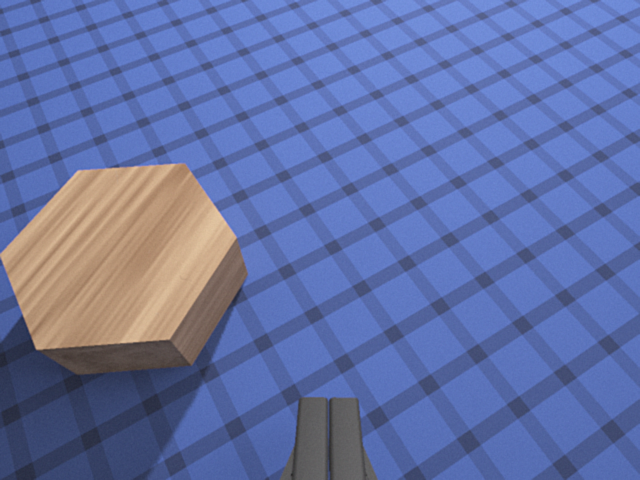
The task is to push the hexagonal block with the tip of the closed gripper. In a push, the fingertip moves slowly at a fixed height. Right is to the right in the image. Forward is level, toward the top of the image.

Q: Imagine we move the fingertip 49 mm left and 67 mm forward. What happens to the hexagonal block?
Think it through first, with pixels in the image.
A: The push goes from [328, 409] to [193, 219].
In the image, it goes mostly up.
The center of mass is at [133, 265].
The push's line passes right of the center of mass.
Pushing up, right of the center of mass, turns it counterclockwise.
Answer: It slides, and turns counterclockwise by about 25° (seen from above).

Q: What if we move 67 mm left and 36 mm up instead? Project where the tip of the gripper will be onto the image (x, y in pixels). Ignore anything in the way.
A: [38, 376]

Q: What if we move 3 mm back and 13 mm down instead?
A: [328, 429]
